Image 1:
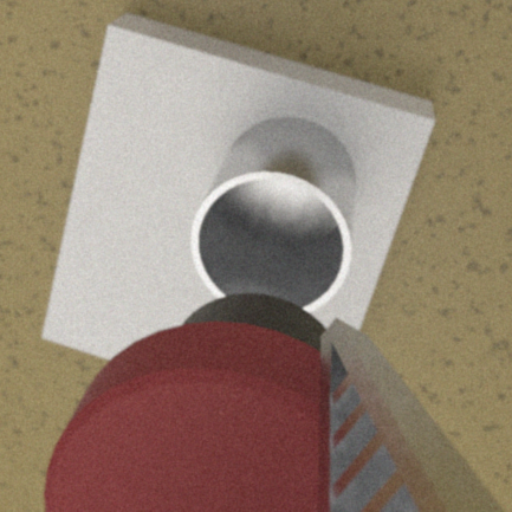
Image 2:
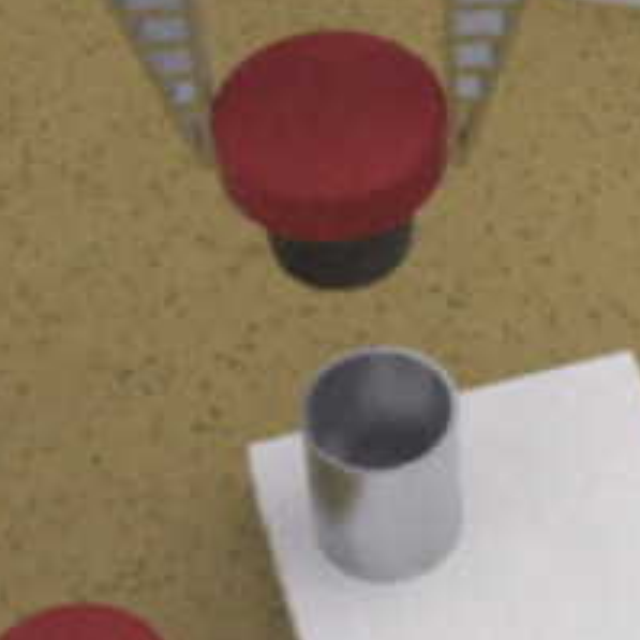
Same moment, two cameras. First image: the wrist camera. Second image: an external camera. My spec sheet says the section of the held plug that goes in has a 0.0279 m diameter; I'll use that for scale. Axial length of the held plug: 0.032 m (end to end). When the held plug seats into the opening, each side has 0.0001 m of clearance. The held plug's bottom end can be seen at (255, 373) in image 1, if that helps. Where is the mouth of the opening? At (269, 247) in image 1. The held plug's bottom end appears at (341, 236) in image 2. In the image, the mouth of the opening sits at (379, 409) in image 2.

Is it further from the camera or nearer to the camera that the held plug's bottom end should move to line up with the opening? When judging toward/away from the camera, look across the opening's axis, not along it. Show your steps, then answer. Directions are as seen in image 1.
Image 1: leading end at (255, 373), opening at (269, 247)
Image 2: leading end at (341, 236), opening at (379, 409)
Let g be the gap along the axis, d the offset away from image 1's camera, and s the offset to the right in image 1
s ≈ 2.9 mm
In image 1 it looks 17.5 mm out along the axis: 0.43 g + 0.9 d - 0.02 s = 17.5
In image 2 it looks 30.7 mm out along the axis: 0.6 g + 0.19 d + 0.78 s = 30.7
Solving: g = 48.6 mm, d = -3.7 mm
So: Further
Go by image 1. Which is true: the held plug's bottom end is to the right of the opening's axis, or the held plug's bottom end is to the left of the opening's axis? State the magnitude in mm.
Right, 2.9 mm
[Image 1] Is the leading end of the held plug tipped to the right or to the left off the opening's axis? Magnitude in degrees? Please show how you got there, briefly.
Leading end at (255, 373)
20 mm back along its center line: (233, 463)
If it were straight, that would be at (234, 465)
The difference has a component of 1.5 px to the left
At about 8.44 px/mm, that's 1.5 / 8.44 = 0.2 mm
Its back end leans asin(0.2 / 20) = 1° that way, so its leading end points to the right
So: Right, 1°
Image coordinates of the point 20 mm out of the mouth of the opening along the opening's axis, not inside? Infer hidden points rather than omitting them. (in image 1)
(256, 296)
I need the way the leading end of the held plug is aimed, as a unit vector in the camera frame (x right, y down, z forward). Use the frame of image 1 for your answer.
[0.19, -0.31, 0.93]
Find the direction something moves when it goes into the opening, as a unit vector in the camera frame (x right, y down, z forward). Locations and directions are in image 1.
[0.18, -0.32, 0.93]
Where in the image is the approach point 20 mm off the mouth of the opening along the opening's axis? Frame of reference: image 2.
(373, 343)
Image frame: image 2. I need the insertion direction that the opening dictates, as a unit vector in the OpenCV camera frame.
[0.02, 0.66, 0.75]
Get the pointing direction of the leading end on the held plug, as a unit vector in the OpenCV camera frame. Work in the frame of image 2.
[0.03, 0.65, 0.76]
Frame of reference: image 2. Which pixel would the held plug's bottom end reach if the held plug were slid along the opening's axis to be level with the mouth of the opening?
(357, 402)
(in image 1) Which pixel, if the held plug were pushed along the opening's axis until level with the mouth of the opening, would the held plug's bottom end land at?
(288, 235)
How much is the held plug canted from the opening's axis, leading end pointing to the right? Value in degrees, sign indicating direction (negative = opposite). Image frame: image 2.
0
